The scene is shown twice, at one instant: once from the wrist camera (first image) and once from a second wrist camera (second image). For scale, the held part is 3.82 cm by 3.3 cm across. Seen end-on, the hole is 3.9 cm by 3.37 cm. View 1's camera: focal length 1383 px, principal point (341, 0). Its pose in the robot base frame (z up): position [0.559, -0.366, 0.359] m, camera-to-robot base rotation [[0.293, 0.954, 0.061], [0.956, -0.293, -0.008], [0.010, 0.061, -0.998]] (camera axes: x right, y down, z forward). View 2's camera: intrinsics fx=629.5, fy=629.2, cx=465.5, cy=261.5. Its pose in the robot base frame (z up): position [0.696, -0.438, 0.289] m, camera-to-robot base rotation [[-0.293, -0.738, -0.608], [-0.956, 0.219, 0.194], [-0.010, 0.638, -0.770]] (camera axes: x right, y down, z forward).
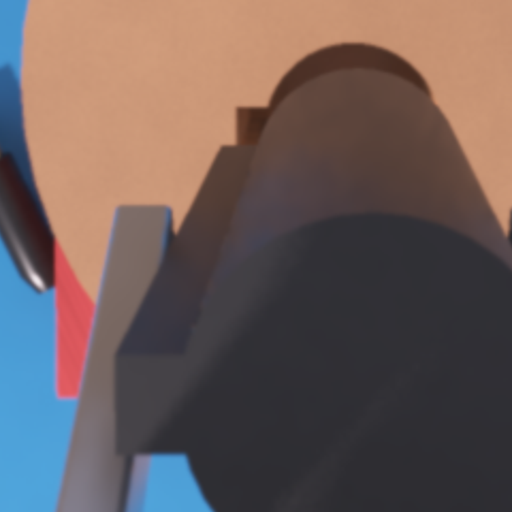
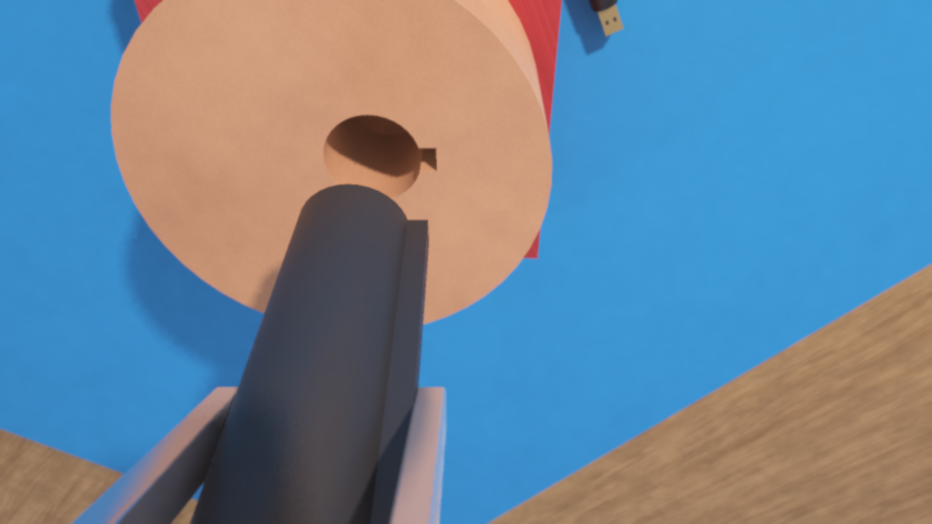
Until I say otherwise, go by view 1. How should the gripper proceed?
It's lined up and straight, so push it straight in.
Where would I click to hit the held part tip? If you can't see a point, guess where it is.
(358, 171)
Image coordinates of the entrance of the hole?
(352, 131)
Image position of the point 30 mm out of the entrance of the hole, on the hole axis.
(356, 158)
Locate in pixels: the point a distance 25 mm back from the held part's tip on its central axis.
(360, 204)
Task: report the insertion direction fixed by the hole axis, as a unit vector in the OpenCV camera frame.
[-0.01, -0.06, 1.00]
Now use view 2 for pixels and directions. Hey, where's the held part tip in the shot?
(354, 231)
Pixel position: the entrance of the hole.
(372, 159)
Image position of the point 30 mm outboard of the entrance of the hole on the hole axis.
(360, 209)
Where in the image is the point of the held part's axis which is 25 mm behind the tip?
(341, 288)
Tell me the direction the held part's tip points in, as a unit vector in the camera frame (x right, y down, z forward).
[0.00, -0.63, 0.77]
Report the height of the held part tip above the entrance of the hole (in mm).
41.3 mm
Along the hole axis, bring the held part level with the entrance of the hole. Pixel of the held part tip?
(372, 159)
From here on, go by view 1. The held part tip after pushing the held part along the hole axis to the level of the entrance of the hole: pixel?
(353, 131)
